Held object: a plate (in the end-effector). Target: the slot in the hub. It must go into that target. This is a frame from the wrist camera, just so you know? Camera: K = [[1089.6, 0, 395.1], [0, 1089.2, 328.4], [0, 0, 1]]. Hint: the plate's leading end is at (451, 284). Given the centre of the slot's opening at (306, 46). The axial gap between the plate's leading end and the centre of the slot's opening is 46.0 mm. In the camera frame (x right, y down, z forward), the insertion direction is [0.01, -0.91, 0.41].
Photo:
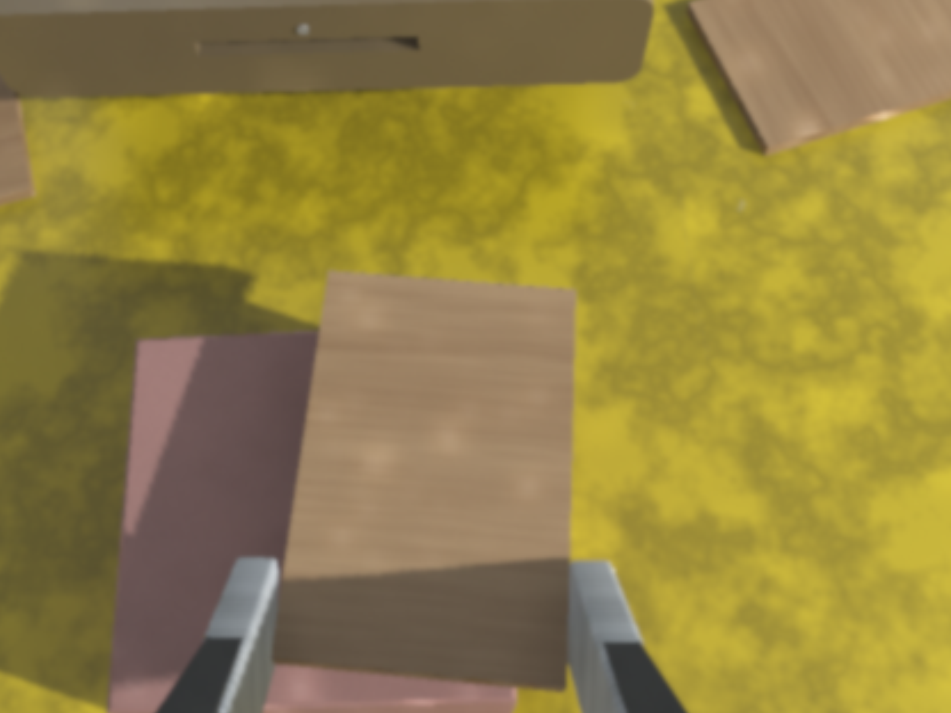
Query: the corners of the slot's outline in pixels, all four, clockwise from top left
(193, 42), (418, 36), (419, 50), (198, 56)
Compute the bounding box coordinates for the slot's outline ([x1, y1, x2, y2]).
[193, 36, 419, 56]
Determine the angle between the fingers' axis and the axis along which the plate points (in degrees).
50
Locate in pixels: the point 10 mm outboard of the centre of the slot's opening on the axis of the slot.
(304, 94)
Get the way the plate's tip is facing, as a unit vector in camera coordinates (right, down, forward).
[0.10, -0.87, 0.48]
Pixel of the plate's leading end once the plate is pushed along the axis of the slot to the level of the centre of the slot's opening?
(449, 43)
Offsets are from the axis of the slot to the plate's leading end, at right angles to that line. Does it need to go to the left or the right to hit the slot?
left
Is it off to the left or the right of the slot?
right
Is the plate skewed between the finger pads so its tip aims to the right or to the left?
Right
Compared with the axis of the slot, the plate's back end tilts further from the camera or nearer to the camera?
Nearer
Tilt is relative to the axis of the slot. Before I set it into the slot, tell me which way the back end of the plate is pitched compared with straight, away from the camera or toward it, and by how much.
Toward the camera by 5°
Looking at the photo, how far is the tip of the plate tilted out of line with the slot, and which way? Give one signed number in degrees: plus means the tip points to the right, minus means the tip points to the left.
5°
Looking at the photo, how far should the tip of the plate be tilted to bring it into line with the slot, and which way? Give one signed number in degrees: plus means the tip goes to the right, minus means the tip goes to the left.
-5°
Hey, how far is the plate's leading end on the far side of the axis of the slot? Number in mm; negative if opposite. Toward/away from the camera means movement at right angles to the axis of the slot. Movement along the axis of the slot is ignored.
-1.9
